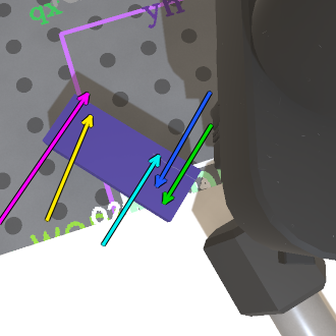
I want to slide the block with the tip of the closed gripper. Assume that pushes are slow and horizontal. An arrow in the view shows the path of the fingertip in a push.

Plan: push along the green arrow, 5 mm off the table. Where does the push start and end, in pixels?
From (210, 125) to (164, 202)

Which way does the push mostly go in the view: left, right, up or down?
down

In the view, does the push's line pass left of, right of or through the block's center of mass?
Right of it

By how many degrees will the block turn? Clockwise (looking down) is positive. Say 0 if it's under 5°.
41
